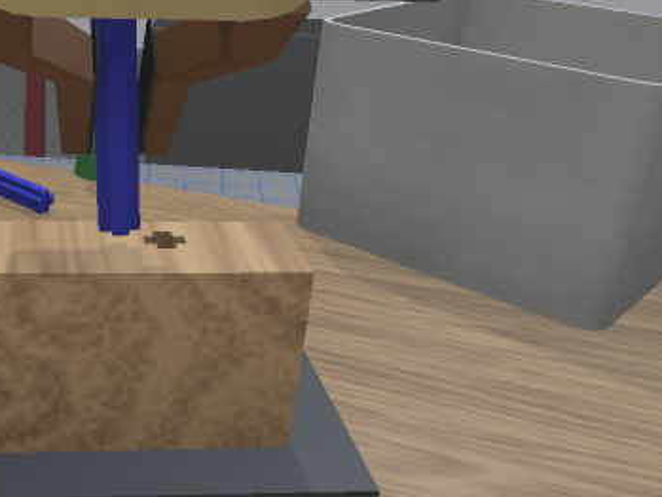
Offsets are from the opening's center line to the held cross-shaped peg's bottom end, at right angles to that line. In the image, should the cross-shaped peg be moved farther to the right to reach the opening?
Yes

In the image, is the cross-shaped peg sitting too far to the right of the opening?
No

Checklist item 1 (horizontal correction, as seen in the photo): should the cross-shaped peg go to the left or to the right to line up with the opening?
Right

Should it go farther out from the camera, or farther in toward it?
Farther out from the camera, 5 mm.

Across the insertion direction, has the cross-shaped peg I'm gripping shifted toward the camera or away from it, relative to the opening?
It has shifted toward the camera.

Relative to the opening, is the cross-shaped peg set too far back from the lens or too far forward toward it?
Too far forward toward the lens, 5 mm.

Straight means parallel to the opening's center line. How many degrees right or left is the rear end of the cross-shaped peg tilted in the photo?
4° left.
